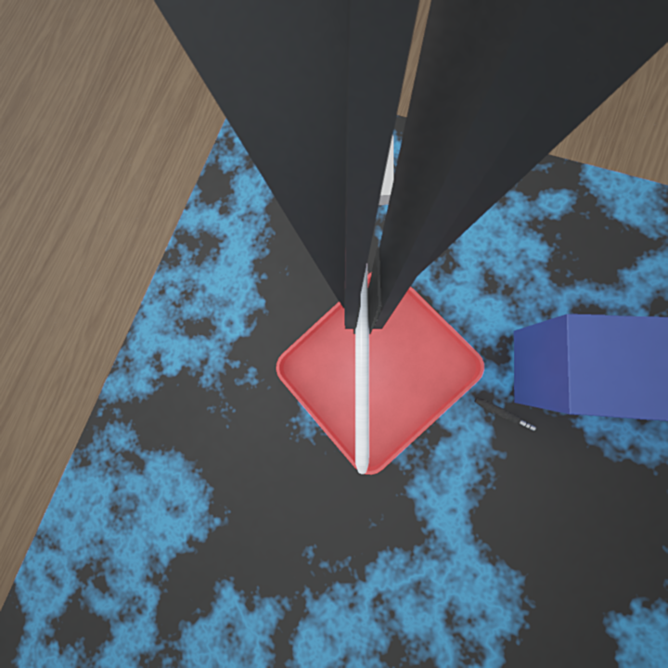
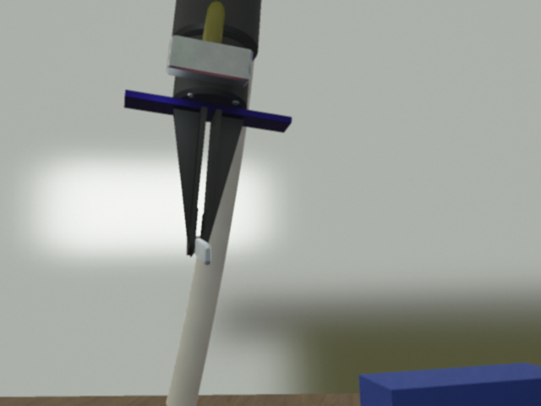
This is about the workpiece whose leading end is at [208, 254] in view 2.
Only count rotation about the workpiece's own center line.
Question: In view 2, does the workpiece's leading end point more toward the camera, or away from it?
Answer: Toward
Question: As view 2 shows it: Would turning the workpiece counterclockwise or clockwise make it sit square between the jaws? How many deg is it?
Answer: Clockwise, 7 degrees
